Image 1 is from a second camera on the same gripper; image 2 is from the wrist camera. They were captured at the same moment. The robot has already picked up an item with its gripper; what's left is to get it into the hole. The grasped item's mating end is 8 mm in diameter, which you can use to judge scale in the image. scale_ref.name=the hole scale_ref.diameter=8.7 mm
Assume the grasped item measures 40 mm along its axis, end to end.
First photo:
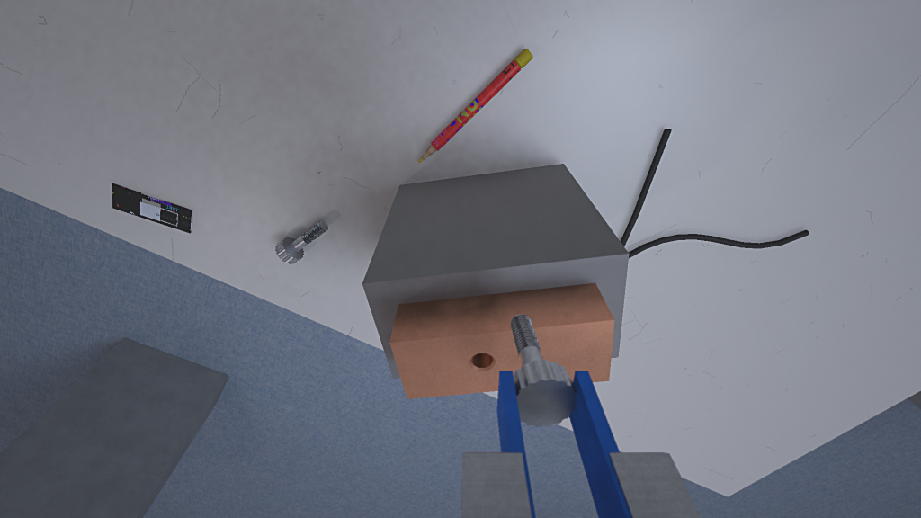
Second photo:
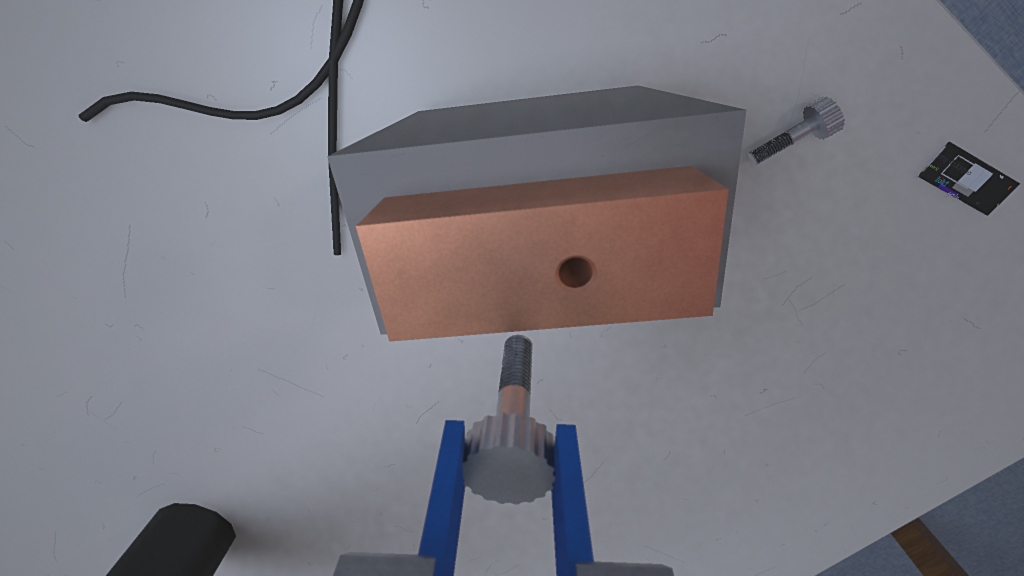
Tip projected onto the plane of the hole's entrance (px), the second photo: (518, 344)
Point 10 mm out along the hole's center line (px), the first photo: (483, 381)
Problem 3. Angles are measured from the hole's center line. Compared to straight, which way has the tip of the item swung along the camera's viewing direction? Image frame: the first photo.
Away from the camera
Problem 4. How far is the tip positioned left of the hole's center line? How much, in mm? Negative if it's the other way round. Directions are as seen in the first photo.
-17
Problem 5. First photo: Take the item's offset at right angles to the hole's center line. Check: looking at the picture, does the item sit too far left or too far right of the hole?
Too far right
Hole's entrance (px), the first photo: (482, 362)
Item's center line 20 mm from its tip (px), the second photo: (514, 399)
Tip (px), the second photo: (518, 345)
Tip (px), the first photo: (520, 322)
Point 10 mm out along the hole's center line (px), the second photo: (580, 293)
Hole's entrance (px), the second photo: (575, 274)
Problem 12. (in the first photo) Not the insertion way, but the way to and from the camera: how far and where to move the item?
20 mm farther from the camera
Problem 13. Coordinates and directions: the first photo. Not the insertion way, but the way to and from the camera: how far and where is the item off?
20 mm too close to the camera
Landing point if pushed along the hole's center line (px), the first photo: (520, 321)
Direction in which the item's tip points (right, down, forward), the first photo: [-0.04, -0.44, 0.90]
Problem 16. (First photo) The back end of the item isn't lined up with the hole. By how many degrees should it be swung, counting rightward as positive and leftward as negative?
-3.2°
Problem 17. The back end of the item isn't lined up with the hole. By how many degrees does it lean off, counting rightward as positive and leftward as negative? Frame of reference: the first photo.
+3.2°
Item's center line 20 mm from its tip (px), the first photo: (531, 357)
